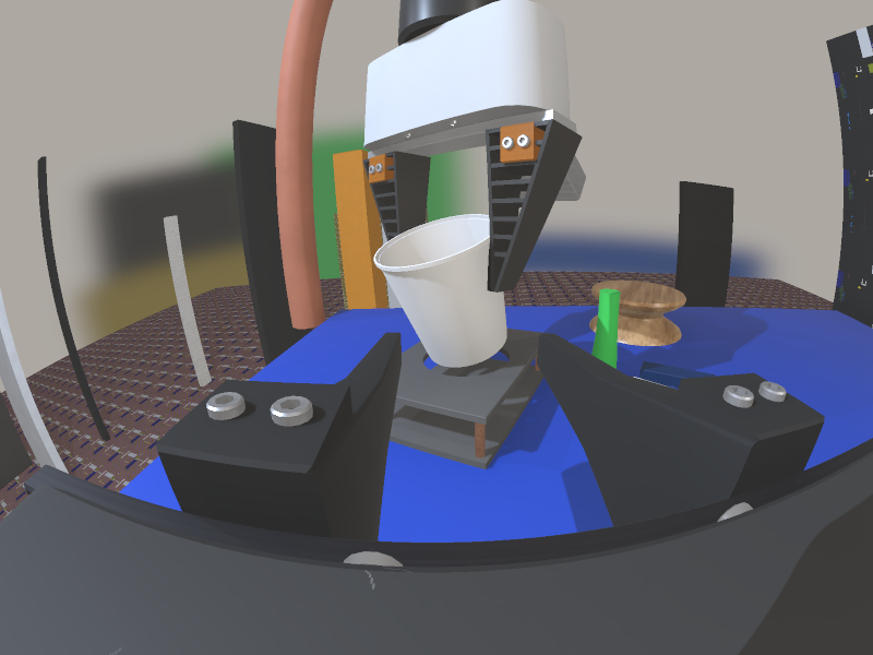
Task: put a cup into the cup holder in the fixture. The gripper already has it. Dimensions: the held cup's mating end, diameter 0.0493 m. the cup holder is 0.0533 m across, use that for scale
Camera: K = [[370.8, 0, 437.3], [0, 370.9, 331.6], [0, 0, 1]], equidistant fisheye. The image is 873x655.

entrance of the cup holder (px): (466, 357)
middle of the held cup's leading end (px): (467, 340)
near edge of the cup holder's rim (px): (466, 376)
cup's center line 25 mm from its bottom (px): (456, 305)
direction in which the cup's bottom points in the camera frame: [0.28, 0.81, 0.52]
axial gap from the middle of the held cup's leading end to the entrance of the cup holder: 10 mm
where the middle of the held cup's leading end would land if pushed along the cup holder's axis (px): (467, 356)
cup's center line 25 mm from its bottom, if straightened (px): (465, 300)
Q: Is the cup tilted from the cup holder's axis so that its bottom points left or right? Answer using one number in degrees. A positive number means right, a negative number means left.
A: +12
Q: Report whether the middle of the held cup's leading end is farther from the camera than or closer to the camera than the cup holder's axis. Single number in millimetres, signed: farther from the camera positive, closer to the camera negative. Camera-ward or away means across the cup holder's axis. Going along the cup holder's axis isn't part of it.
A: +1
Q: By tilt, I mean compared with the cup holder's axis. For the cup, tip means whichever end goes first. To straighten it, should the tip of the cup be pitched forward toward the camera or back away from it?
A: The tip should be pitched forward toward the camera.
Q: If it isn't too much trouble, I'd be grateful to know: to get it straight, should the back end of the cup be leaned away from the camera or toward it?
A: Away
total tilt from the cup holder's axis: 18 degrees
